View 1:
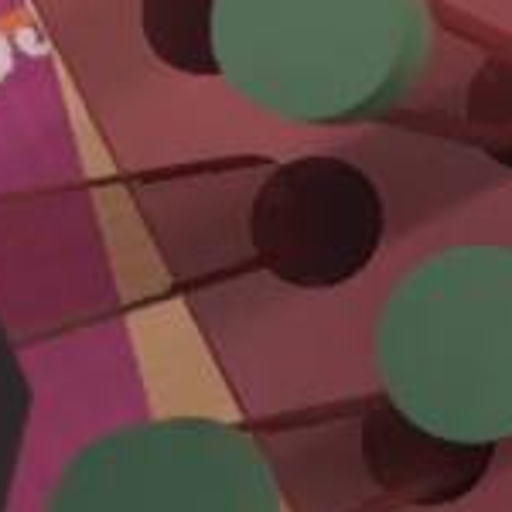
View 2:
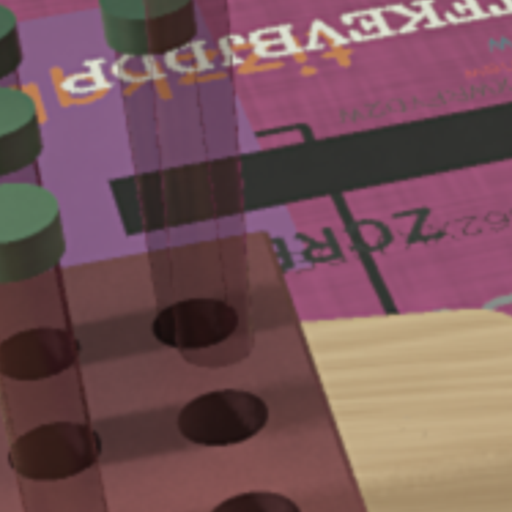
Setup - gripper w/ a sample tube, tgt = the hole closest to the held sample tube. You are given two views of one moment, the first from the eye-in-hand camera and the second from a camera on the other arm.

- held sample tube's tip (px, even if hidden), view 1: x=253, y=211
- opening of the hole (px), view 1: x=316, y=222
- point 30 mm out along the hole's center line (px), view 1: x=156, y=210
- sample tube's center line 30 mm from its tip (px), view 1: x=63, y=257
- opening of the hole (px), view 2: x=222, y=417
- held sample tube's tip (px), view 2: x=216, y=350
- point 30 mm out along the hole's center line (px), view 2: x=195, y=232
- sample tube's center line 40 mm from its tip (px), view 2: x=191, y=65
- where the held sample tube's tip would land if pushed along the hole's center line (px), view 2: x=226, y=420
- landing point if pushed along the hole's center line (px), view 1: x=308, y=215
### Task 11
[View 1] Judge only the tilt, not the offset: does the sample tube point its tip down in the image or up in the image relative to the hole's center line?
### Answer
up
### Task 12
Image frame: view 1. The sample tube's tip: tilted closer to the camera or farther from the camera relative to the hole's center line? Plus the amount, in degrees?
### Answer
farther, 1 degree
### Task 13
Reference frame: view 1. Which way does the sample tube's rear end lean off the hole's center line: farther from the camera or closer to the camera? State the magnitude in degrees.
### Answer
closer, 1 degree
